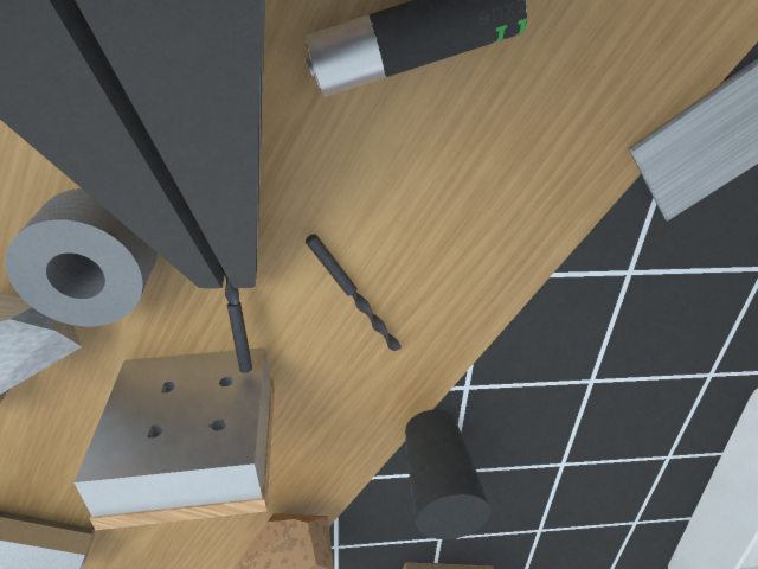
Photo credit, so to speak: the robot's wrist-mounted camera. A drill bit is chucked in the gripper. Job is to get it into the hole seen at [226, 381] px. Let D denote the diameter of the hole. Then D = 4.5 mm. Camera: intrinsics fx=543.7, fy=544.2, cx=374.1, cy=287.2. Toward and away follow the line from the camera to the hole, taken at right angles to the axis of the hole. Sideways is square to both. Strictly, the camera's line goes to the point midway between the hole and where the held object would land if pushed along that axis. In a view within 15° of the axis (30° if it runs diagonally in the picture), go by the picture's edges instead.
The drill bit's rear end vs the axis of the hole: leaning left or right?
right
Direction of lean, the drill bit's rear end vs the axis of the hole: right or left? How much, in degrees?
1.5 degrees right
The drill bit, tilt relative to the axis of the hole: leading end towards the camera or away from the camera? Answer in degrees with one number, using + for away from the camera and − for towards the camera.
-9.9
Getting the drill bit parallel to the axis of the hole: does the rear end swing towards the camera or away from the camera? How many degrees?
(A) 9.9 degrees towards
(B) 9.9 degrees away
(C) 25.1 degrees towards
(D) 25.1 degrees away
A
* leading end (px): [246, 370]
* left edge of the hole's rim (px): [218, 383]
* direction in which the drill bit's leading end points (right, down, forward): [0.06, 0.91, 0.41]
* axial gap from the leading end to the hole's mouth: 2.4 mm
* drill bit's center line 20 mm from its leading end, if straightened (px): [235, 320]
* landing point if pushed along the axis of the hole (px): [247, 375]
